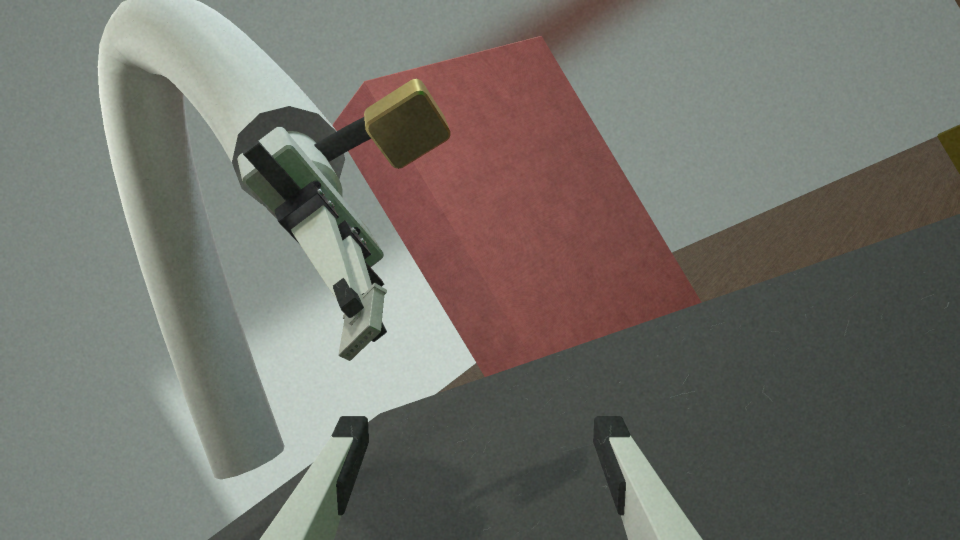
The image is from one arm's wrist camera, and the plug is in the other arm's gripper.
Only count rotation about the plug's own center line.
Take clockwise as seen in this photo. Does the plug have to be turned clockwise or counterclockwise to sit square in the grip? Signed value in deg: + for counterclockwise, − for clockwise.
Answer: -20
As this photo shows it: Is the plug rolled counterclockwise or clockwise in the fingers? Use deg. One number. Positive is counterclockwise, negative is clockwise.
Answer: +20
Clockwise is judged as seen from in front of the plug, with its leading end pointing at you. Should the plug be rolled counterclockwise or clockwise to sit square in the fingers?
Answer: clockwise
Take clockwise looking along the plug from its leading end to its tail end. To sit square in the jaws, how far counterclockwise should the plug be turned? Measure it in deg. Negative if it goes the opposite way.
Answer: -20
